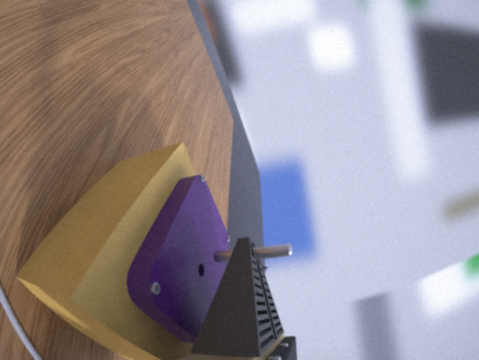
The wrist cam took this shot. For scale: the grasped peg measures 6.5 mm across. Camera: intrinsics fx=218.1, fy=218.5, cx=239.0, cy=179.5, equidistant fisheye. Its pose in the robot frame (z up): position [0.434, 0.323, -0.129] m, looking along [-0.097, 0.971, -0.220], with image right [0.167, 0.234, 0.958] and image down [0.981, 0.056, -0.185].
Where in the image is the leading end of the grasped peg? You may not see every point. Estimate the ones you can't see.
(215, 256)
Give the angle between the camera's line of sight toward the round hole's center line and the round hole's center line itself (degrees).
64°
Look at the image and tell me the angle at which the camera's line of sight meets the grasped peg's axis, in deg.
65°
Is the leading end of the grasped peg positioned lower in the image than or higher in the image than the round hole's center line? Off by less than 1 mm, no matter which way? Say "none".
higher
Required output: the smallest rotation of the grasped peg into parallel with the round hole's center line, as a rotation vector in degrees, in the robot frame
[-3, -1, 0]
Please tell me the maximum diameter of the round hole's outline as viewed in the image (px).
13 px
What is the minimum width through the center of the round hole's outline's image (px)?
6 px
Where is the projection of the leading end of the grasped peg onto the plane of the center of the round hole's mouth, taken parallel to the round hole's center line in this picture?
(200, 257)
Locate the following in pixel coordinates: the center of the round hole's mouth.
(201, 270)
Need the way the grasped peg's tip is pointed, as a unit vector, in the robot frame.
[-0.01, 0.06, -1.00]
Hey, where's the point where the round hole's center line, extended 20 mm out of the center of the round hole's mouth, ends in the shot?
(235, 268)
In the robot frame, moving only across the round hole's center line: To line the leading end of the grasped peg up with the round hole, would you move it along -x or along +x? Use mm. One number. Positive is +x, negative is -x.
7.1
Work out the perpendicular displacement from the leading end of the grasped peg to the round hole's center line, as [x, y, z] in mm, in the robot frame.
[7.1, -1.5, 0.0]
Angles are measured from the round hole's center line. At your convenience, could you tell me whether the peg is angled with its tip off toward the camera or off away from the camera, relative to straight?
Away
